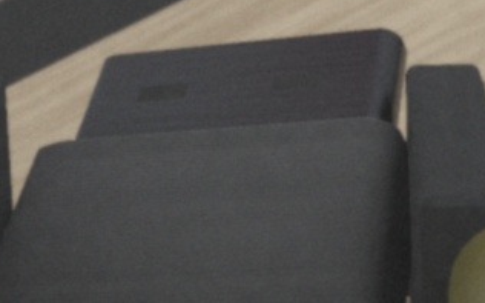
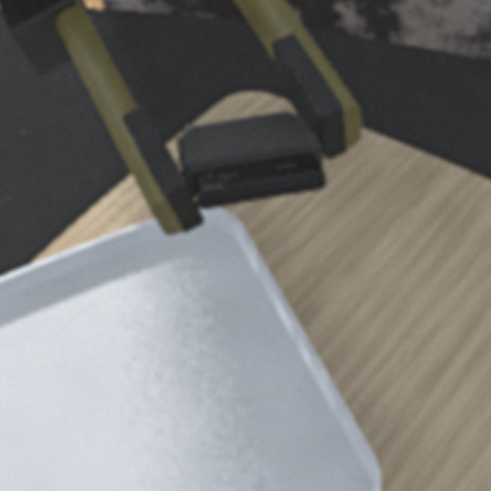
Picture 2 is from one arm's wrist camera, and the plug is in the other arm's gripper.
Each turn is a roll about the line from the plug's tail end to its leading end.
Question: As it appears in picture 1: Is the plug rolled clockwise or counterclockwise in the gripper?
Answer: Counterclockwise
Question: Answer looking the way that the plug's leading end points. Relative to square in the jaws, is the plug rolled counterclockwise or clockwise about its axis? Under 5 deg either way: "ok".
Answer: Counterclockwise
